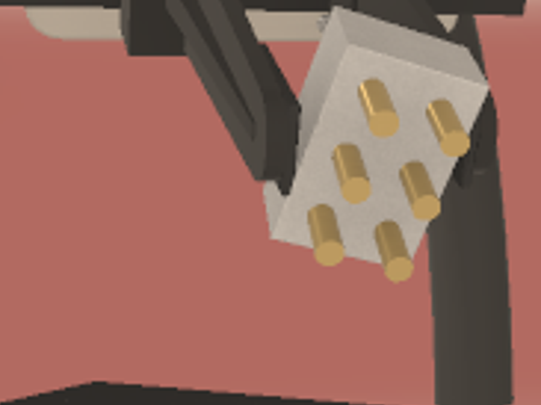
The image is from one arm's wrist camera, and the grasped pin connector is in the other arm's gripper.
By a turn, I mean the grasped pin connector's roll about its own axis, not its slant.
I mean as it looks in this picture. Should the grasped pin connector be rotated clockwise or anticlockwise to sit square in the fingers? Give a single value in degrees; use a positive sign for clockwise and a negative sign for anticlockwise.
-14
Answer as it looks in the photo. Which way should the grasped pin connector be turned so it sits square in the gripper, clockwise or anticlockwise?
Anticlockwise
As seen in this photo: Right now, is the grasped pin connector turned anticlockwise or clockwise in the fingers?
Clockwise
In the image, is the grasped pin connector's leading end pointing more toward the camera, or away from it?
Toward
